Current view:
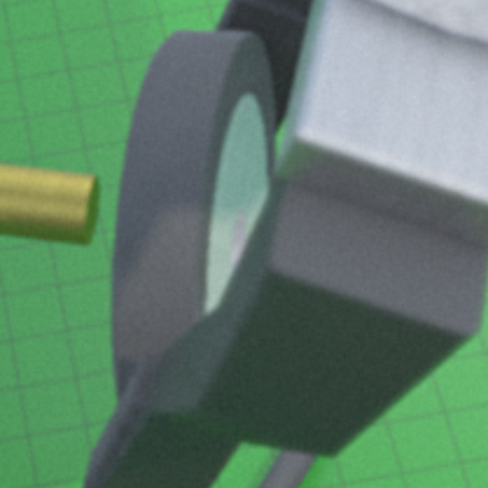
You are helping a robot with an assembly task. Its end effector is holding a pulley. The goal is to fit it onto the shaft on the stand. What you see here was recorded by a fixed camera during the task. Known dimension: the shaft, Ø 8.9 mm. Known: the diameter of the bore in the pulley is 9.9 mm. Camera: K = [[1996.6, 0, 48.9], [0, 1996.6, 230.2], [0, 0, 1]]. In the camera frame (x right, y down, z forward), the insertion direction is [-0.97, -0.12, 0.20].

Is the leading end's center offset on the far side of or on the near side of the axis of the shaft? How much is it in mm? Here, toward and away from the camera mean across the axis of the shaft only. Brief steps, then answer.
Leading end at (162, 244), shaft at (92, 210)
Gap along the axis ≈ 9.8 mm
Pushed straight on, it lands at (82, 234)
Its miss has a component of 6.9 px to the near side
Scale that way ≈ 1.48 px/mm
Offset = 6.9 / 1.48 = 4.7 mm
So: 4.7 mm to the near side

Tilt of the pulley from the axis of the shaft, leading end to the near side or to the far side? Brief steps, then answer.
If it were straight, the pulley would be seen about 82° from end-on
It's seen about 78° from end-on
Its tail end leans 82 - 78 = 4° to the near side, so its leading end points to the far side
So: far side

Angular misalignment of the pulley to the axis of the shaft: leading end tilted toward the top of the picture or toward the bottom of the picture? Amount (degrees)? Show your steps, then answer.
Leading end at (162, 244)
10 mm back along its center line: (244, 250)
If it were straight, that would be at (244, 254)
The difference has a component of 4.0 px toward the top of the picture
At about 8.41 px/mm, that's 4.0 / 8.41 = 0.5 mm
Its tail end leans asin(0.5 / 10) = 3° that way, so its leading end points toward the bottom of the picture
So: 3° down

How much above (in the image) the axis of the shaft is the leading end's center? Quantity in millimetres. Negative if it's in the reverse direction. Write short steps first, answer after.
Leading end at (162, 244), shaft at (92, 210)
Gap along the axis ≈ 9.8 mm
Pushed straight on, it lands at (82, 234)
Its miss has a component of 24.6 px toward the bottom of the picture
Scale that way ≈ 8.18 px/mm
Offset = 24.6 / 8.18 = 3.0 mm
So: -3.0

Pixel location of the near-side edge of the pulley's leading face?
(111, 240)

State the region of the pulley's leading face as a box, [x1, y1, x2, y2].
[108, 30, 206, 457]

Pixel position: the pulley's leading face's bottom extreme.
(145, 458)

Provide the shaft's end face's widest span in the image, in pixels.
72

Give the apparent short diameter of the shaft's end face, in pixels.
13

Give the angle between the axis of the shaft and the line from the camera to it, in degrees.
80

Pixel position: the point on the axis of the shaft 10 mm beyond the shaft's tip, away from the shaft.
(172, 220)
